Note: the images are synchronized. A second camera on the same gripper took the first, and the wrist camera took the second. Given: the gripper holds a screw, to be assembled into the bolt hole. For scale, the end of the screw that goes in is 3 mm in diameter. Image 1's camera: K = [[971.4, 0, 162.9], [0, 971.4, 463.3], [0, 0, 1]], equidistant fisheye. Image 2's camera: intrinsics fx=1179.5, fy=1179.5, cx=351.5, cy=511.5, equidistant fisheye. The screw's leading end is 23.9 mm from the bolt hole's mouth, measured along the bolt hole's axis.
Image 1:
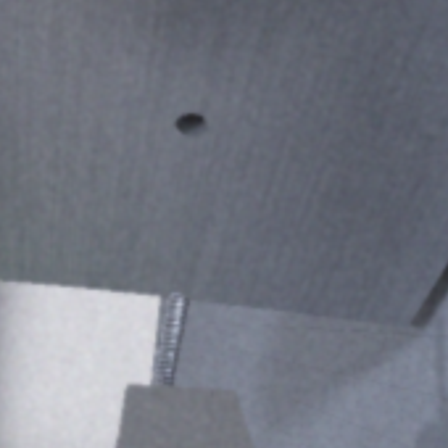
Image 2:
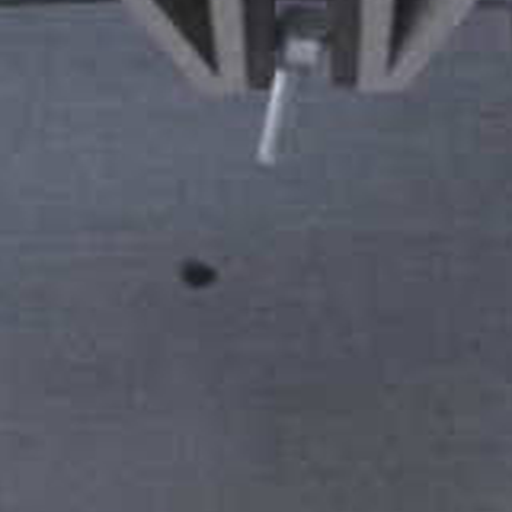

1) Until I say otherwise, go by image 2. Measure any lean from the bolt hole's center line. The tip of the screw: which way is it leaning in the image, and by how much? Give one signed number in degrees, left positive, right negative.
6°
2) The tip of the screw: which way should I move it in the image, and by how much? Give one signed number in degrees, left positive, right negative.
-6°
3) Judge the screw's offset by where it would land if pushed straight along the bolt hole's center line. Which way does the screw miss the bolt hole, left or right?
right
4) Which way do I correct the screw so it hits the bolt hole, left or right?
left
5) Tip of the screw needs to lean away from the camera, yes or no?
No
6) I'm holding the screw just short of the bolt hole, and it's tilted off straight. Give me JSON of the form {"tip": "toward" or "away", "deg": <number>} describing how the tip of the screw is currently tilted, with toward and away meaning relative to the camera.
{"tip": "away", "deg": 7}
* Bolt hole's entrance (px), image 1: [191, 124]
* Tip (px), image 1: [178, 298]
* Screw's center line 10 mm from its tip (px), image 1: [165, 365]
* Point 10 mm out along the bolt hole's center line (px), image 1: [189, 177]
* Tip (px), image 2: [272, 152]
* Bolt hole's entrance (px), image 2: [199, 271]
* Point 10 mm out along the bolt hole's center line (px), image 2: [195, 227]
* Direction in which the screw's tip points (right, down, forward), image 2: [-0.18, 0.22, 0.96]
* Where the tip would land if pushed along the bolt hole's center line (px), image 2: [269, 269]
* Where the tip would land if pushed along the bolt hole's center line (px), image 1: [185, 165]
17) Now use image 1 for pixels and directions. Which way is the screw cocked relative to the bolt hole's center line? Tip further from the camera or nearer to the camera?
Nearer
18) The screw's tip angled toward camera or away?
toward
